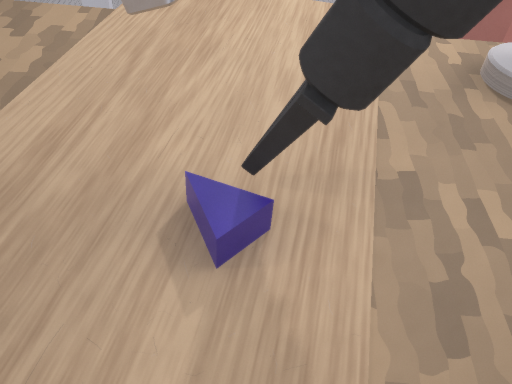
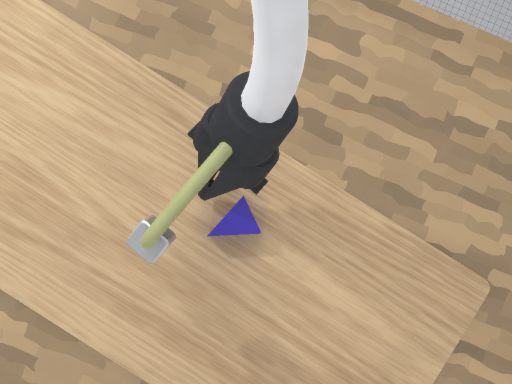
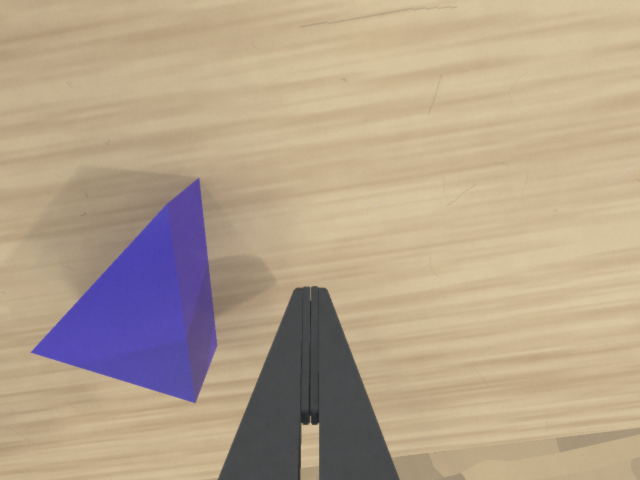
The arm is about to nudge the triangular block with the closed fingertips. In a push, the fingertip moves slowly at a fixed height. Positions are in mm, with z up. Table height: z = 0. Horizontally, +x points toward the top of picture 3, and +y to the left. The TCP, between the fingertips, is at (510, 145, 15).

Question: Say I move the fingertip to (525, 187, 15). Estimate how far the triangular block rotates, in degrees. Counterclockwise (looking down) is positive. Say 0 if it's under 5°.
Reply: 21
